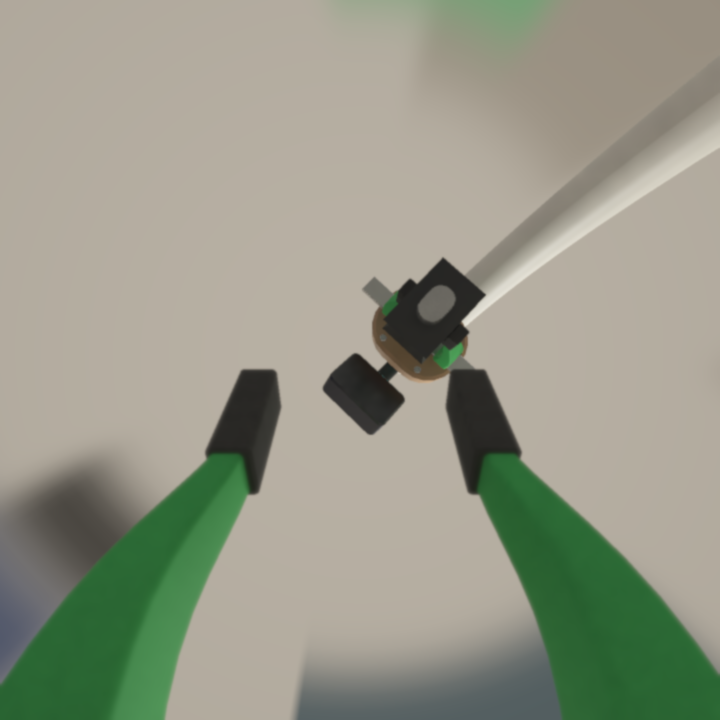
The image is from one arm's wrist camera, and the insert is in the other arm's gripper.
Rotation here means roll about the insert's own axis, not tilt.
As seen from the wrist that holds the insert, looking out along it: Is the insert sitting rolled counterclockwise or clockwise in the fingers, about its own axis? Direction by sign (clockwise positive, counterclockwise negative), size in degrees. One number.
0
